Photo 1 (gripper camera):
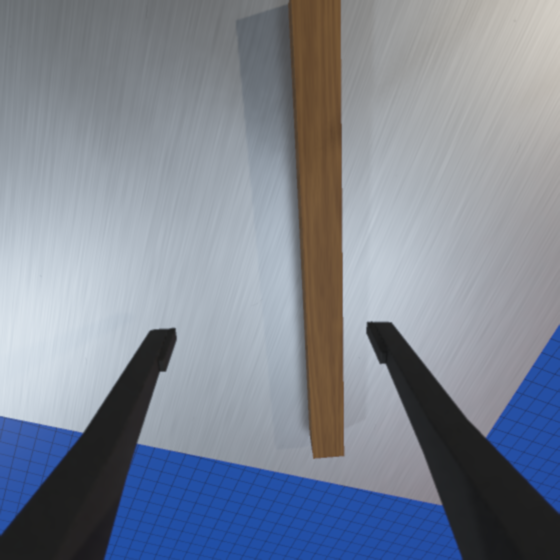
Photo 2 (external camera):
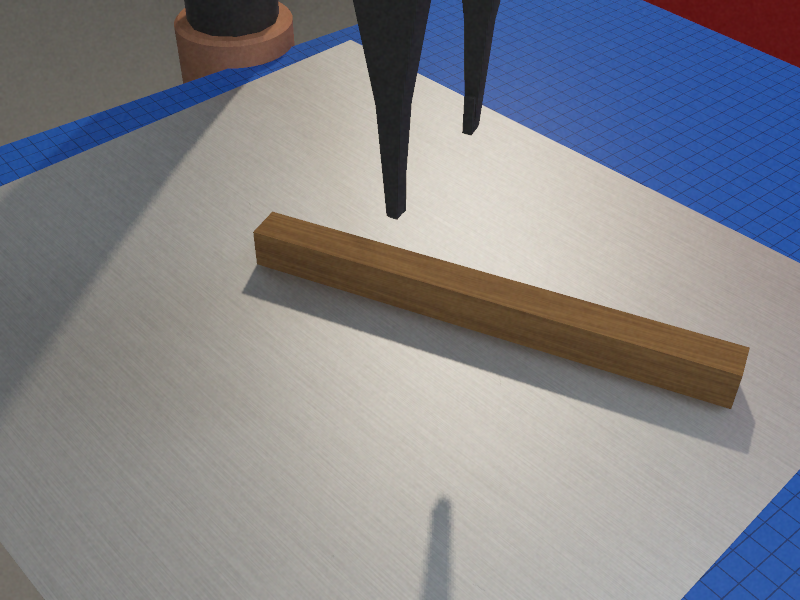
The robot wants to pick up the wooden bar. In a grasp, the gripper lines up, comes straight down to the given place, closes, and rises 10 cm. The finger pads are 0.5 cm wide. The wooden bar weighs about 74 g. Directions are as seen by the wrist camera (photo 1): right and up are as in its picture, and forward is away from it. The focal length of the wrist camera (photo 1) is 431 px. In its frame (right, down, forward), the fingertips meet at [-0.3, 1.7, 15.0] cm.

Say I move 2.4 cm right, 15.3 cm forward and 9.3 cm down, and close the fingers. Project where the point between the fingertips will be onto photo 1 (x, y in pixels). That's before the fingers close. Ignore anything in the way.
[309, 436]

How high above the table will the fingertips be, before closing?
0.4 cm

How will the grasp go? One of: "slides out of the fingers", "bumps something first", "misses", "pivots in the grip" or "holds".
holds
